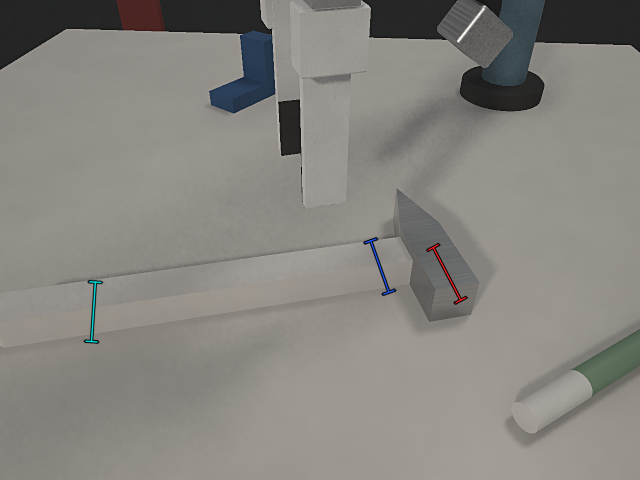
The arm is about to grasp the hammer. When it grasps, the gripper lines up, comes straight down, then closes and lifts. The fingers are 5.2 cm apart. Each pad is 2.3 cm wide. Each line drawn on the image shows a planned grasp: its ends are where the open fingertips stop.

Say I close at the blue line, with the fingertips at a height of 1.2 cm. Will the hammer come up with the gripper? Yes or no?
Yes
